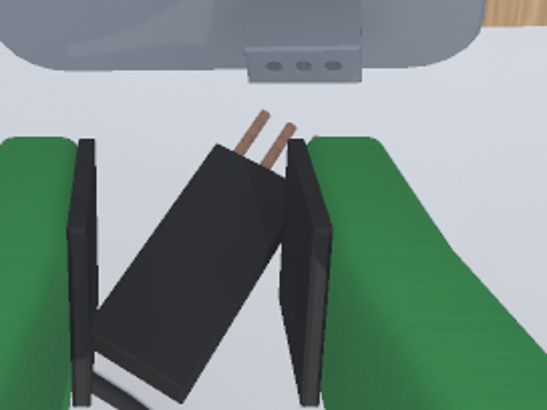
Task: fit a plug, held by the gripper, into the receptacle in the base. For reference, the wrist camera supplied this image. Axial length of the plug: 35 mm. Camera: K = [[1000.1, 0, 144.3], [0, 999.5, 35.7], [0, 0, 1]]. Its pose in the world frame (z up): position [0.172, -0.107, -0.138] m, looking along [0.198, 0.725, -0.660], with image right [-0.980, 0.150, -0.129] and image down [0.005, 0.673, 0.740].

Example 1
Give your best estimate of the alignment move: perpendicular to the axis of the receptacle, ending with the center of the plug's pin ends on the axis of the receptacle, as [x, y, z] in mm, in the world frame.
[-1.4, -3.8, 0.0]
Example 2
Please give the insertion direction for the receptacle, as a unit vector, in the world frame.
[0.00, 0.00, -1.00]
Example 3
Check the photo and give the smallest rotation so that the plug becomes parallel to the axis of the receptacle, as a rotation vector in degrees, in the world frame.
[-3, -25, 0]
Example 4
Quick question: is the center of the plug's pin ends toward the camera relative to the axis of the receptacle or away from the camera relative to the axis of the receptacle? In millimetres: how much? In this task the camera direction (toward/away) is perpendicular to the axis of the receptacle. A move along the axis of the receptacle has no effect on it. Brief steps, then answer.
Leading end at (291, 126), receptacle at (303, 67)
Gap along the axis ≈ 6.0 mm
Pushed straight in, it lands at (293, 87)
Its miss has a component of 20.5 px away from the camera
Scale that way ≈ 5.26 px/mm
Offset = 20.5 / 5.26 = 3.9 mm
So: 3.9 mm away
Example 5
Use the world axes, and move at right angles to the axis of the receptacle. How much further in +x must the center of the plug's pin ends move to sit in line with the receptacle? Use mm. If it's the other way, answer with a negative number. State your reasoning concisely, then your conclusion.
Move right ≈ 1.1 mm, along [-1.00, 0.06, 0.00]
Move away from the camera ≈ -3.9 mm, along [0.06, 1.00, 0.00]
x: 1.1 × -1.0 + -3.9 × 0.06 = -1.3 mm
So: -1.3
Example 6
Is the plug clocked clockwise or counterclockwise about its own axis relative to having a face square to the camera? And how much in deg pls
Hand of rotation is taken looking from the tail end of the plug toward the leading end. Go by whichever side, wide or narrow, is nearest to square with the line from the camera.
13 degrees counterclockwise
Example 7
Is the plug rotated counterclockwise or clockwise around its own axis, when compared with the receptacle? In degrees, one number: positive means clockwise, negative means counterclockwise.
+10
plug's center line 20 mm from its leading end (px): (207, 254)
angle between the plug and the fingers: 42 degrees
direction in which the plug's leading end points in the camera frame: [0.54, -0.64, 0.55]
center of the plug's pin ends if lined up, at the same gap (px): (301, 106)
